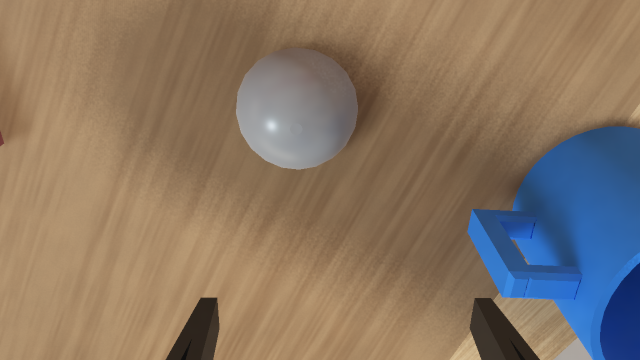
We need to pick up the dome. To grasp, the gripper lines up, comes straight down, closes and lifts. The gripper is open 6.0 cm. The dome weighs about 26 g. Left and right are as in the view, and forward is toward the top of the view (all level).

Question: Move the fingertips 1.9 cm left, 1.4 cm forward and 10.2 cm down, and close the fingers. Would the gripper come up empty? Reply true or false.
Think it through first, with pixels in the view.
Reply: Open fingertips: [206, 119] and [358, 121]
Their height above the table: 3.2 cm
Way in: clear.
Between the pads: nothing. They close 0.4 cm short of it.
Answer: true

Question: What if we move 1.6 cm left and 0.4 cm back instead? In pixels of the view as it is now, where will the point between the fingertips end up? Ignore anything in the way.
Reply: [277, 326]
